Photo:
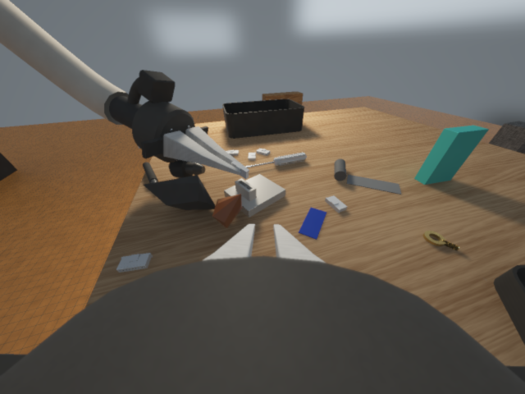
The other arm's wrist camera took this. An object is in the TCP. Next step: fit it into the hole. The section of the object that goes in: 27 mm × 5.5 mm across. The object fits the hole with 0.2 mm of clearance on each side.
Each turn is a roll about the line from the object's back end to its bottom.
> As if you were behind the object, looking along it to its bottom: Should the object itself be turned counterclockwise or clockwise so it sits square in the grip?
counterclockwise
